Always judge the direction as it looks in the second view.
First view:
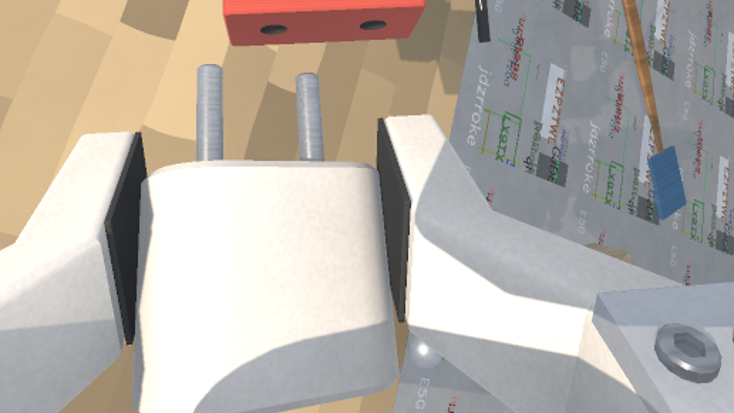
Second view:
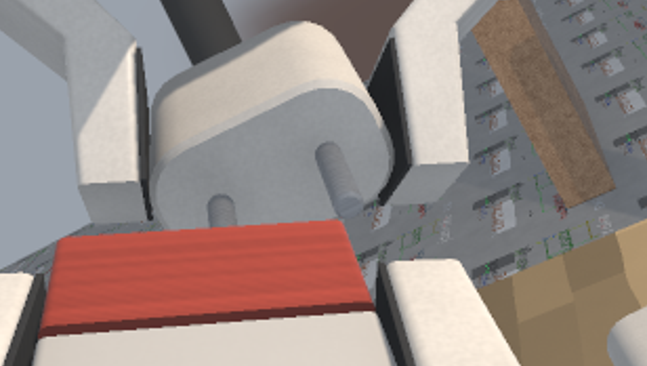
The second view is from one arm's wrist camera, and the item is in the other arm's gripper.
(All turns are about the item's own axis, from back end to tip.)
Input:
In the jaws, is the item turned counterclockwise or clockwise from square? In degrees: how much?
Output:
25° counterclockwise
